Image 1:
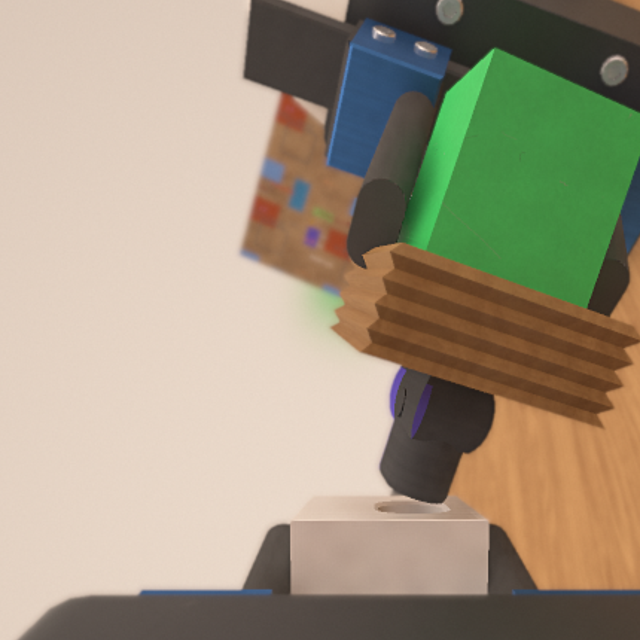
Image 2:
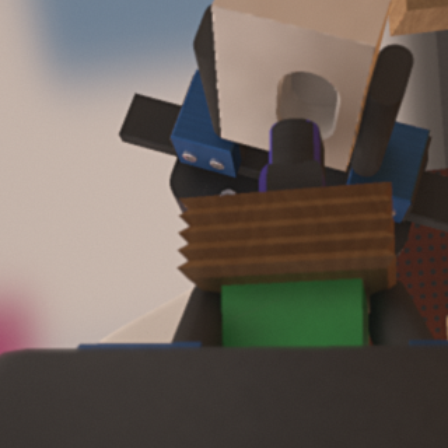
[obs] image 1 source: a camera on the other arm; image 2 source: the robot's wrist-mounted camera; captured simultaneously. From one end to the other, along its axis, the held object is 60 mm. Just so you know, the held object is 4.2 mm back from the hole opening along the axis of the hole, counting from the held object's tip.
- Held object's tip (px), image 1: [410, 485]
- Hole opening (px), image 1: [411, 506]
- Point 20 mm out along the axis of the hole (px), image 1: [411, 393]
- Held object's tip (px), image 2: [297, 138]
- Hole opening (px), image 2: [306, 108]
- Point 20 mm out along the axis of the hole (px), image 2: [278, 187]
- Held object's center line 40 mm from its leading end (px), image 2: [301, 325]
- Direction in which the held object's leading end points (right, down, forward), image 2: [0.00, -0.96, 0.27]
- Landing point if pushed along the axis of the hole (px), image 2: [303, 122]
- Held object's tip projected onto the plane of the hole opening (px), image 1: [410, 509]
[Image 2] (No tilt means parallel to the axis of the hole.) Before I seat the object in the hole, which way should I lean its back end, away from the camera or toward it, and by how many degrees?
Toward the camera, by 7 degrees.
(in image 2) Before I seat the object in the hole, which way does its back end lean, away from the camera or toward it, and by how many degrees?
Away from the camera, by 7 degrees.
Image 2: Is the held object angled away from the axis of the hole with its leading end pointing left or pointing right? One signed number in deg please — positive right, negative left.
-19
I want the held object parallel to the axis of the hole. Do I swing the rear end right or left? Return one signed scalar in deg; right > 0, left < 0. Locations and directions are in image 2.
-19
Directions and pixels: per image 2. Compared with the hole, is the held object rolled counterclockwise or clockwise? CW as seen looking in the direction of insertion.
Counterclockwise
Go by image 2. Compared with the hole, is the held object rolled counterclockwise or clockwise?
Counterclockwise
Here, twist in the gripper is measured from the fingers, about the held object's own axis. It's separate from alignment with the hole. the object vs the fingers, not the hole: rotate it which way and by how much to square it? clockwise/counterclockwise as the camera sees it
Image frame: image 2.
clockwise, 9°
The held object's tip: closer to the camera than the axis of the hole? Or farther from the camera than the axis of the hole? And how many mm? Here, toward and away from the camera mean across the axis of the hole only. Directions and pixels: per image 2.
Farther, 4.9 mm
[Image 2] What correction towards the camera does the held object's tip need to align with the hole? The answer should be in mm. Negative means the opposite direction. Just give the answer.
4.9
